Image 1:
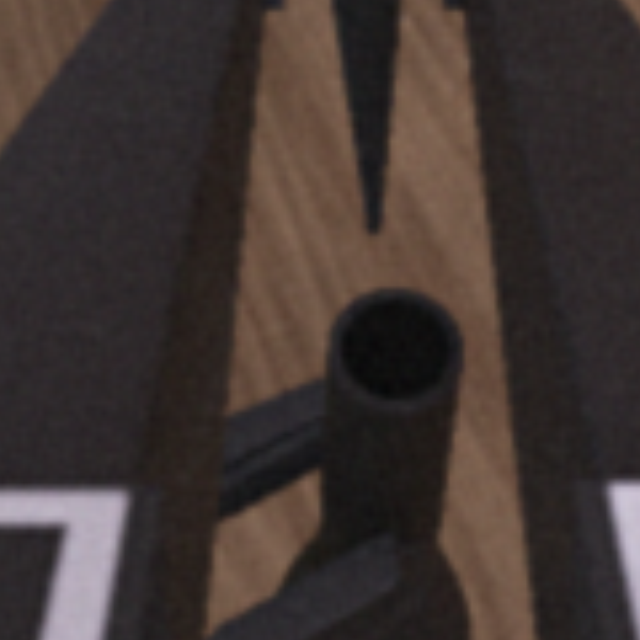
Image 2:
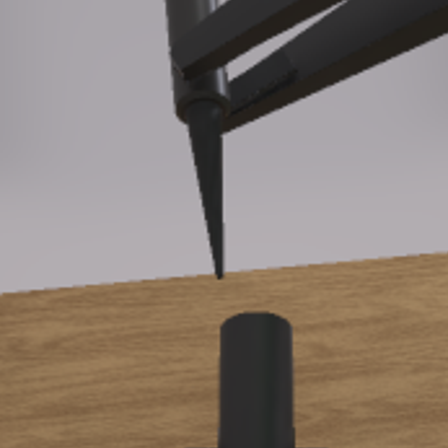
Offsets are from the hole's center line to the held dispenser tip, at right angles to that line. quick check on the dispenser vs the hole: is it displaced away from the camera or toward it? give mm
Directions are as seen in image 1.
away from the camera, 6.2 mm

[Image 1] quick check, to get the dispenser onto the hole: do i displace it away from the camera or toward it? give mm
toward the camera, 6.2 mm

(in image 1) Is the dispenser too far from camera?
Yes

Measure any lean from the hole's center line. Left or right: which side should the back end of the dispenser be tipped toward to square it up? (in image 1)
Right

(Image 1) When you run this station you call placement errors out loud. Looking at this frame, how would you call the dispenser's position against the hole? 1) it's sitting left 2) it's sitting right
1

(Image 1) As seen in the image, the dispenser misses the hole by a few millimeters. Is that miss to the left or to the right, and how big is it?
To the left, 3.0 mm

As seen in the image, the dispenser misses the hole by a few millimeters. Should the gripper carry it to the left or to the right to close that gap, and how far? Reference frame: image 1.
To the right, 3.0 mm

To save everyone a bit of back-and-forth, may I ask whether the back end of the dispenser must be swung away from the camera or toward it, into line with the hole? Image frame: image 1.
Toward
